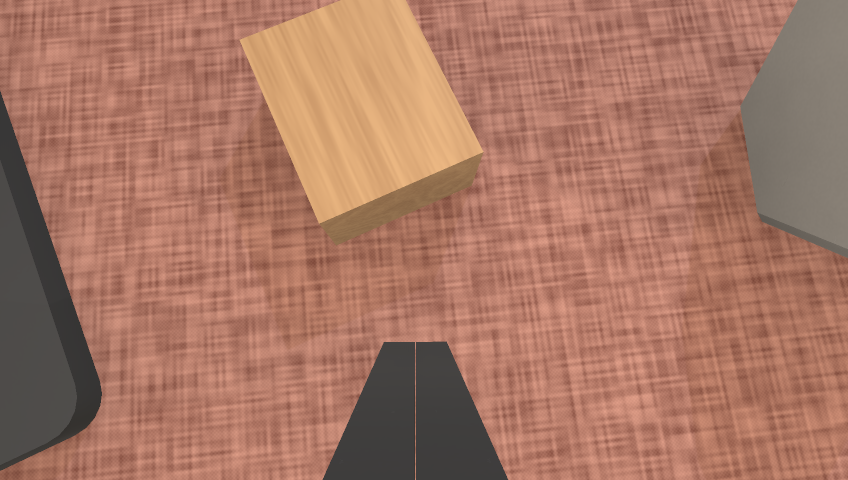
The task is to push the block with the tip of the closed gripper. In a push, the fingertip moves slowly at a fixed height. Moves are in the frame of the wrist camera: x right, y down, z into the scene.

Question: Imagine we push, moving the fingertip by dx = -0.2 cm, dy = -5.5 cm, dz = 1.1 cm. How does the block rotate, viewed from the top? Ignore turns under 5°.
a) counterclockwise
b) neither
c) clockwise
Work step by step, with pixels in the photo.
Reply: The push goes from (415, 357) to (408, 122).
In the photo, it goes mostly up.
The center of mass is at (364, 118).
The push's line passes right of the center of mass.
Pushing up, right of the center of mass, turns it counterclockwise.
Answer: a

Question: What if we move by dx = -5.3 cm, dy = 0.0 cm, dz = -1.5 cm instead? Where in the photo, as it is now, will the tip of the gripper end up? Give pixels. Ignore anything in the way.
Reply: (140, 375)

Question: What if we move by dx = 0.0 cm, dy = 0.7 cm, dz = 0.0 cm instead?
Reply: (416, 387)

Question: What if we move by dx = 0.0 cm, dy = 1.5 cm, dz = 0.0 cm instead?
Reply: (415, 423)

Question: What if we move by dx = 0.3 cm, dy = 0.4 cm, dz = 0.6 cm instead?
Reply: (426, 370)
